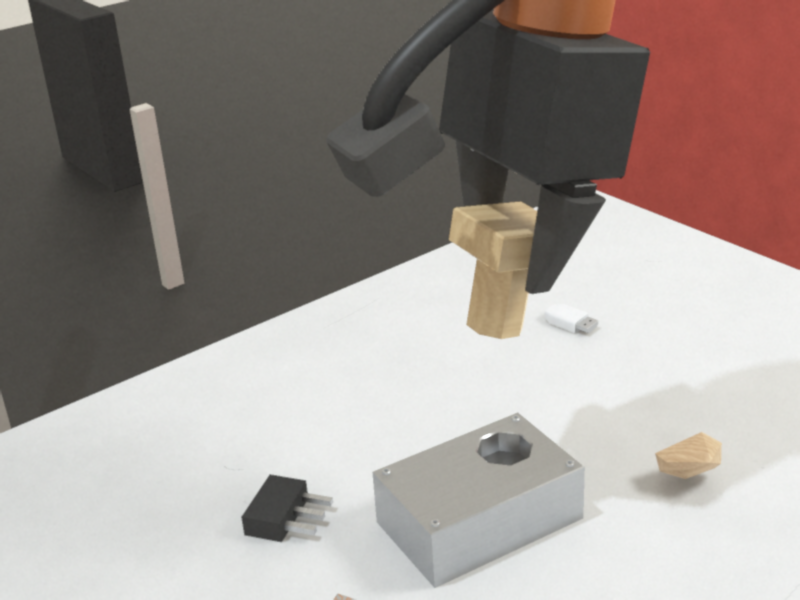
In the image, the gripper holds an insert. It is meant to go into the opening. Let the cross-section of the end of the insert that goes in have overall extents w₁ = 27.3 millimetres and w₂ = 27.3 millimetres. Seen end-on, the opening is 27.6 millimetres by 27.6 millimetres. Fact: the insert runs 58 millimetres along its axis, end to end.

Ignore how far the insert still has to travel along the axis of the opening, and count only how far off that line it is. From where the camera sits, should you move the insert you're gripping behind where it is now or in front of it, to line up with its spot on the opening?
In front
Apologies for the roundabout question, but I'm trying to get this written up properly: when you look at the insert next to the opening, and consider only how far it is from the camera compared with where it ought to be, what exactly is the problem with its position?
It's too far from the camera
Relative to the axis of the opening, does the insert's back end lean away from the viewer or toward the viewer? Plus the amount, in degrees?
Away, 7°
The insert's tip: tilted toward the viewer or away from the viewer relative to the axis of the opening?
Toward
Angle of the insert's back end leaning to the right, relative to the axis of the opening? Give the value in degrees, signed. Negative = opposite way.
10
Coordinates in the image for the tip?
(494, 326)
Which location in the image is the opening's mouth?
(504, 447)
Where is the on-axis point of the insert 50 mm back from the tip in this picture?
(510, 233)
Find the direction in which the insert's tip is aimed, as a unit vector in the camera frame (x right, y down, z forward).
[-0.12, 0.91, 0.40]
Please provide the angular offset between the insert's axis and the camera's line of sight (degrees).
66°
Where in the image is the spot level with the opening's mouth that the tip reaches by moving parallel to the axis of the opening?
(496, 446)
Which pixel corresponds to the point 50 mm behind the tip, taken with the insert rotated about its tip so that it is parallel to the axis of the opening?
(492, 237)
